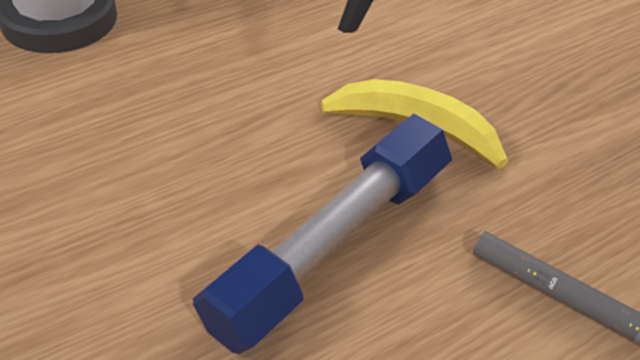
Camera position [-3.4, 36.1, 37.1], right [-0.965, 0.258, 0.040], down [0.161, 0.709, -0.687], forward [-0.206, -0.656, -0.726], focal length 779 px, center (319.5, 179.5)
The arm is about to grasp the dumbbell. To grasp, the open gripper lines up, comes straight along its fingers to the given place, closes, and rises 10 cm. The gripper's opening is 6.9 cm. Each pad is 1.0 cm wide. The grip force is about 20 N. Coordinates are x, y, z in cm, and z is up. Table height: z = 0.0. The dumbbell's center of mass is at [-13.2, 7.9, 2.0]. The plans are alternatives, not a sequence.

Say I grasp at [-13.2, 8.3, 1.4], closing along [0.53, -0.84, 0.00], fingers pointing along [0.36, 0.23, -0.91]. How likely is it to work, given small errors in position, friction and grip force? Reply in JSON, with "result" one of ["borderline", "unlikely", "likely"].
{"result": "likely"}

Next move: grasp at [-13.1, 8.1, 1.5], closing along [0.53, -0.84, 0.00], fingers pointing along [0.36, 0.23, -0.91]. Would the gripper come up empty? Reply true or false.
false

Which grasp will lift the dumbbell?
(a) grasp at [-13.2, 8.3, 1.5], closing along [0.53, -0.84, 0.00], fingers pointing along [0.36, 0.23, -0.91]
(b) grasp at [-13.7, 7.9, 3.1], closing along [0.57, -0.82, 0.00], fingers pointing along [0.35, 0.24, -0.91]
(a)

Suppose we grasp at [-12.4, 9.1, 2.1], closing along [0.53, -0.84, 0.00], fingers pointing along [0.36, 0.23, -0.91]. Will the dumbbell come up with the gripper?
Yes.

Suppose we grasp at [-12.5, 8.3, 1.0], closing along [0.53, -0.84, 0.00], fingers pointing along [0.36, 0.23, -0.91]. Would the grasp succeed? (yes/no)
yes

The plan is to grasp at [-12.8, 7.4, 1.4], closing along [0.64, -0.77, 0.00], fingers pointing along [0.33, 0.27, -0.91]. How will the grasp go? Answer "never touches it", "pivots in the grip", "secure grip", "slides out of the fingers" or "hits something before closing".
secure grip
